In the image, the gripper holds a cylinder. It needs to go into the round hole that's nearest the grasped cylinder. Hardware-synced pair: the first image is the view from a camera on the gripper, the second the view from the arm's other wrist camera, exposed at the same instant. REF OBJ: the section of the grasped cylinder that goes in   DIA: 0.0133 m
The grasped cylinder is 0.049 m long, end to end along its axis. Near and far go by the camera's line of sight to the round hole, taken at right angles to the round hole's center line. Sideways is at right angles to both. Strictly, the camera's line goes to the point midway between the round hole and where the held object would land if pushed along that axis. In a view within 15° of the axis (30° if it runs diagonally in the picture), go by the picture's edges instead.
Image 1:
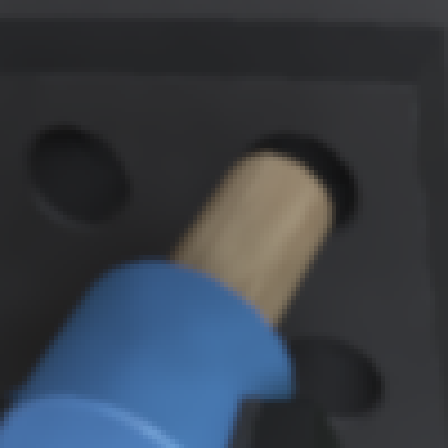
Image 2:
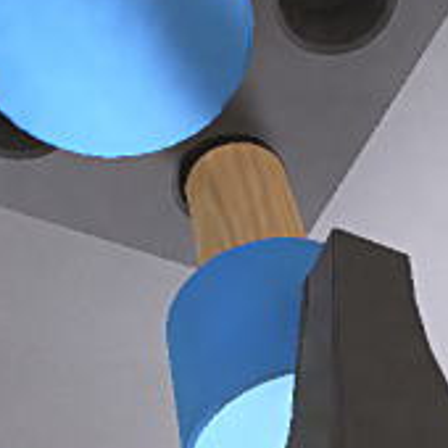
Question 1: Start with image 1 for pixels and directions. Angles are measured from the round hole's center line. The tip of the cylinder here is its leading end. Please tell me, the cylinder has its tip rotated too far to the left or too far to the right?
Too far to the right.
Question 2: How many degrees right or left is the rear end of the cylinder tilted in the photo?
2.0° left.
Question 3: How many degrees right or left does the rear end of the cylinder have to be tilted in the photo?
2.0° right.
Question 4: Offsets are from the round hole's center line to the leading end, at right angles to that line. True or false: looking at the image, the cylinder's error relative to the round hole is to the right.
False
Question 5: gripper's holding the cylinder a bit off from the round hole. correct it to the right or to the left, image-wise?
to the right
